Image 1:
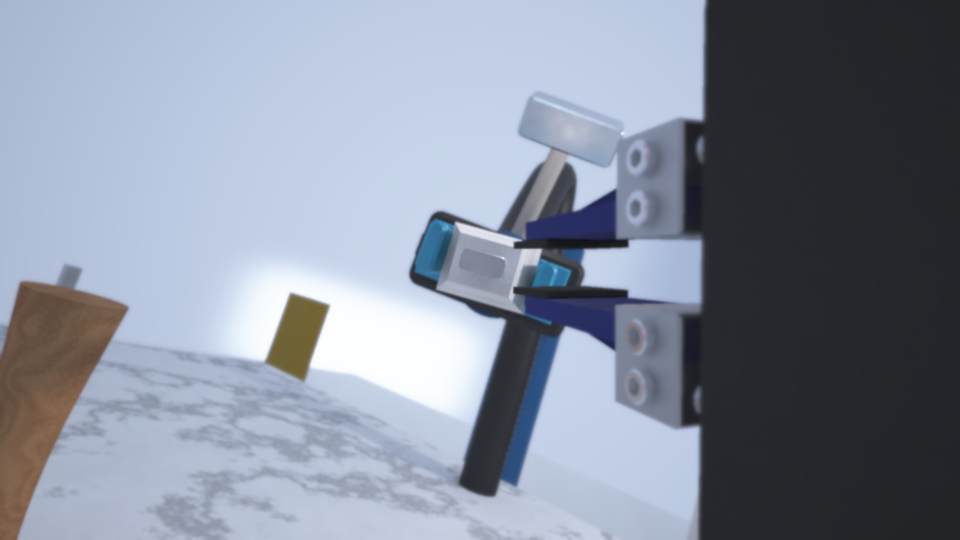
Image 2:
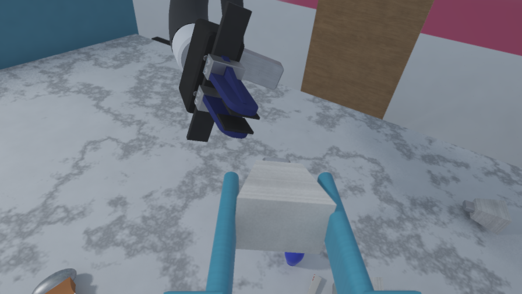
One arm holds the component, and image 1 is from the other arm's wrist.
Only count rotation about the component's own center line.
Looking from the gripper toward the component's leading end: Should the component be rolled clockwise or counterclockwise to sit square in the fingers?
counterclockwise
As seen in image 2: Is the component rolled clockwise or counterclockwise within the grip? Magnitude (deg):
clockwise, 5°
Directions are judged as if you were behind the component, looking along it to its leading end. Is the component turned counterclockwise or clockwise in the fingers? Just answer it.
clockwise
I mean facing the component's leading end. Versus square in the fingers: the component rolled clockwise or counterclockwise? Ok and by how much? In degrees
counterclockwise, 5°
